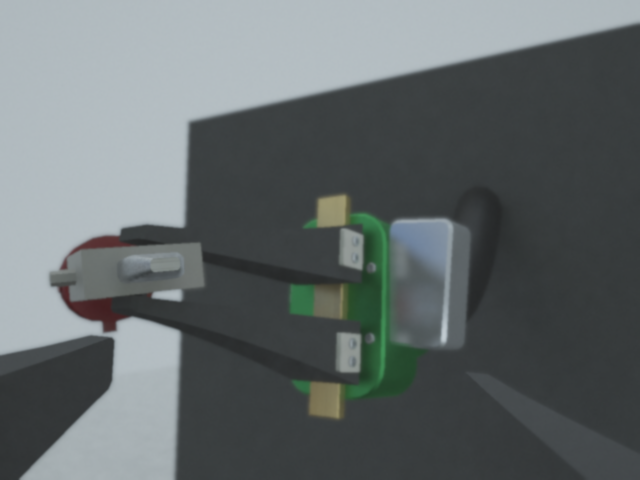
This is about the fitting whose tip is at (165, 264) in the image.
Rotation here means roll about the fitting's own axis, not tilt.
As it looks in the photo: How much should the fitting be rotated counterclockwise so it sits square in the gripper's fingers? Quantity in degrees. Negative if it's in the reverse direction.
-11
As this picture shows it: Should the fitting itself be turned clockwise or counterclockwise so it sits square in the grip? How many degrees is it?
Clockwise, 11°
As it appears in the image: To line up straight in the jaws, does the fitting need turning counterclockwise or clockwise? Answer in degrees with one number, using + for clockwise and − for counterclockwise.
11
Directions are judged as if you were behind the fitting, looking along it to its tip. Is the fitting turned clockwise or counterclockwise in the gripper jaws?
Clockwise
